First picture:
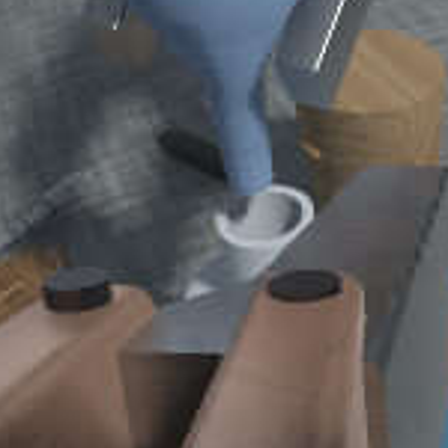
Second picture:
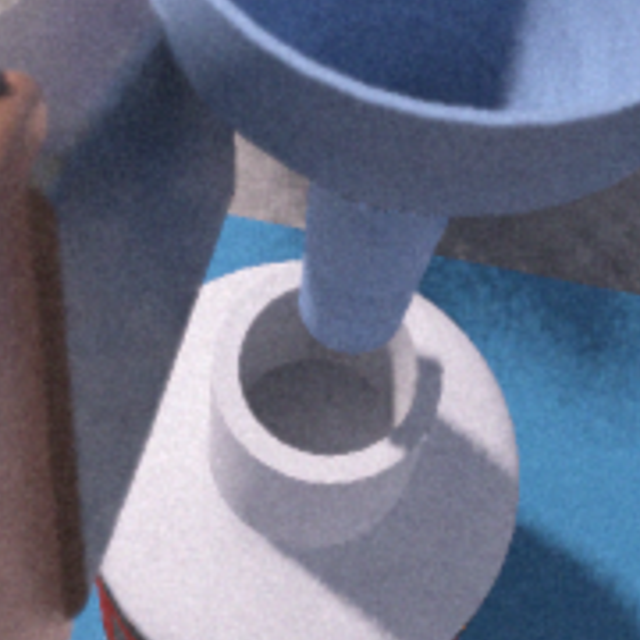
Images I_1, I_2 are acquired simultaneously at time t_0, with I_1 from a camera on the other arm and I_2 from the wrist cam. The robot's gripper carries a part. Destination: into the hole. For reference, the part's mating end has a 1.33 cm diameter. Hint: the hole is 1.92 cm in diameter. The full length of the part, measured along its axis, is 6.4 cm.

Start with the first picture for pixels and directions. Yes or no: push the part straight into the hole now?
Yes. It's lined up and straight, so slide it straight in.

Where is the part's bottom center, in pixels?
[251, 181]

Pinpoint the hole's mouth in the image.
[264, 215]

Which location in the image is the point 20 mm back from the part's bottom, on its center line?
[239, 111]

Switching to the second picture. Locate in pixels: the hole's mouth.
[329, 365]

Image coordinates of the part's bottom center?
[352, 302]

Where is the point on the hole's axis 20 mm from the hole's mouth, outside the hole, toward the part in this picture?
[349, 279]

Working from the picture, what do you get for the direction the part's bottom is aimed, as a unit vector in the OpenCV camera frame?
[-0.16, 0.62, 0.77]

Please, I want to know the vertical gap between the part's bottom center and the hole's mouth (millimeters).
11.8

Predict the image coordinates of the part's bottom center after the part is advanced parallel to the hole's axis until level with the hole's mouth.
[340, 350]

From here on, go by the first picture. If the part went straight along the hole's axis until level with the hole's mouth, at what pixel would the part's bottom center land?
[258, 219]
